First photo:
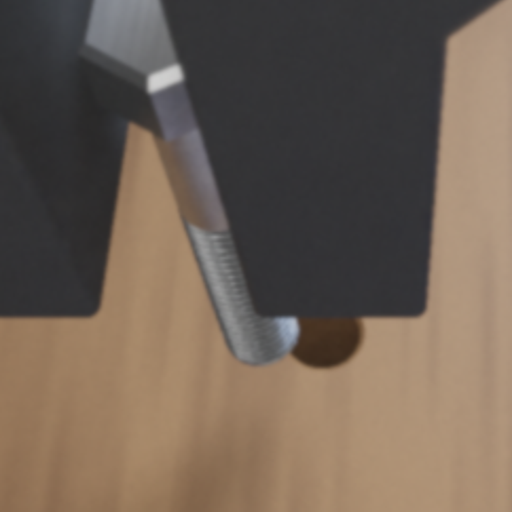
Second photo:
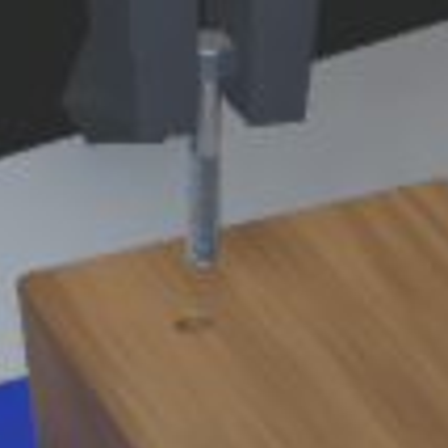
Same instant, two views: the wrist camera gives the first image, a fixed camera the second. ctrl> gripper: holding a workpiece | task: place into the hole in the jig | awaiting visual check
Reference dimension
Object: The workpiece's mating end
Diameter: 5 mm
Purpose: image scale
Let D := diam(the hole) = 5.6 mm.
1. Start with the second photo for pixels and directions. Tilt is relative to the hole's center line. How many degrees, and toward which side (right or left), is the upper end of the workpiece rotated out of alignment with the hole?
5° to the right
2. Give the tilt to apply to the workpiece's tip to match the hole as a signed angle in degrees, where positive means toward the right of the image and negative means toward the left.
+5°
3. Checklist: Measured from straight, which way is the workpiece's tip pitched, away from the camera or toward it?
The tip is pitched 2° toward the camera.
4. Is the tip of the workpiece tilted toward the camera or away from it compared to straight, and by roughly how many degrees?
Toward the camera, 2°
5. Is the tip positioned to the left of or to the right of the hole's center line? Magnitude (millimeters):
2 mm right
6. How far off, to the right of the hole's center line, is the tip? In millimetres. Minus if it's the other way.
2
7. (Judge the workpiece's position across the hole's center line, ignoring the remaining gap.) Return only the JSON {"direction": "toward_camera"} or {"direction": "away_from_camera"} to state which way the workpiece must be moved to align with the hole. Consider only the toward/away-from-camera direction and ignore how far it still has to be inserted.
{"direction": "toward_camera"}
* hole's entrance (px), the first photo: [322, 333]
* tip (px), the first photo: [261, 335]
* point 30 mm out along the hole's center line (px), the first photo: [314, 96]
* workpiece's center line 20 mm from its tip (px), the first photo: [213, 178]
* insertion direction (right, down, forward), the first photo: [-0.09, 0.53, 0.85]
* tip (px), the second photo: [202, 257]
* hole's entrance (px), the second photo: [194, 323]
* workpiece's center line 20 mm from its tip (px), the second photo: [204, 136]
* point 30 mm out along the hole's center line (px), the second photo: [179, 145]
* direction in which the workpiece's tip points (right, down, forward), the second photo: [-0.10, 0.85, 0.52]
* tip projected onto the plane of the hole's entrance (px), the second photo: [206, 304]
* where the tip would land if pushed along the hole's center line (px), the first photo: [267, 387]
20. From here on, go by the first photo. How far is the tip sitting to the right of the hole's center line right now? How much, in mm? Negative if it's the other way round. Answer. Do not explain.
-4
